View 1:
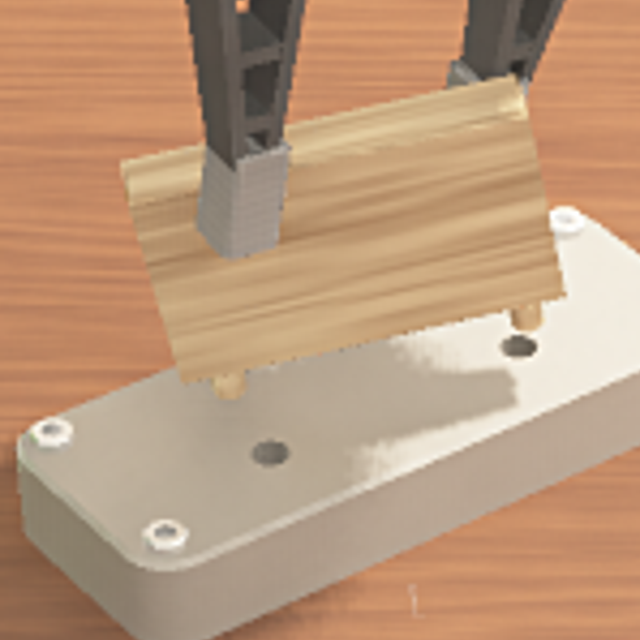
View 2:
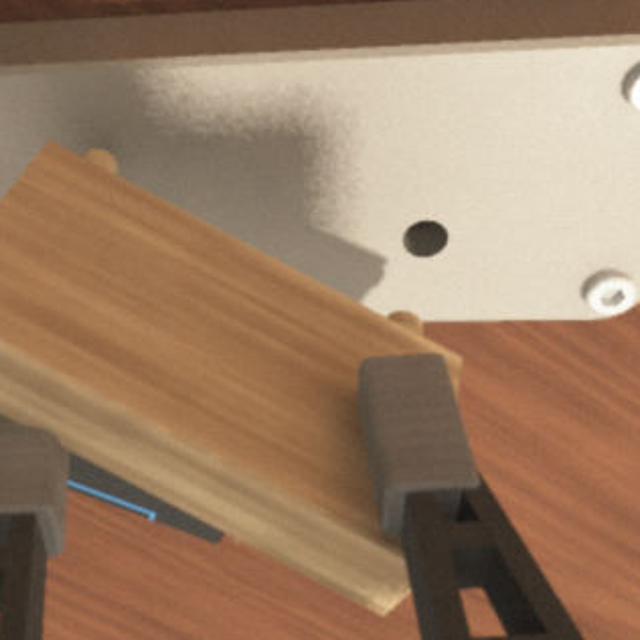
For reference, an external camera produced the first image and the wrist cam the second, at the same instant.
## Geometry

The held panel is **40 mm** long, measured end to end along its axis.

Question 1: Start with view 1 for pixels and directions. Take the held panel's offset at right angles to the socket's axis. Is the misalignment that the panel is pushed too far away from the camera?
Yes
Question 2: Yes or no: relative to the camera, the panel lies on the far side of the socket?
Yes
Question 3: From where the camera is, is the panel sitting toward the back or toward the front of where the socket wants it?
back
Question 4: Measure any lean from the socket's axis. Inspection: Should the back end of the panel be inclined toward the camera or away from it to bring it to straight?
The back end should be inclined 6° away from the camera.
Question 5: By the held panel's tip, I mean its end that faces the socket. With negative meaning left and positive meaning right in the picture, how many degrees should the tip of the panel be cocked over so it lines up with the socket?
-9°
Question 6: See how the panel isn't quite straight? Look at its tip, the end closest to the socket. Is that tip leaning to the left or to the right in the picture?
Right
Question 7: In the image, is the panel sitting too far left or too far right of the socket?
Left
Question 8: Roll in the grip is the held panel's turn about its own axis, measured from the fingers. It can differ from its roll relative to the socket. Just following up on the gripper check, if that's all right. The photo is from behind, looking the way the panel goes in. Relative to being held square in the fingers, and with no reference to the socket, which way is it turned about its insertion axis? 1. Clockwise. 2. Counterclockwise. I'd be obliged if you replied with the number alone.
1
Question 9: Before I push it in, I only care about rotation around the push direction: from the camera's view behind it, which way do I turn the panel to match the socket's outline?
Counterclockwise
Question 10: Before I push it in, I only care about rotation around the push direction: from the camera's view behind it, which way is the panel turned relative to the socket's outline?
Clockwise
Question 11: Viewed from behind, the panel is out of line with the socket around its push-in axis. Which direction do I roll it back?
Counterclockwise
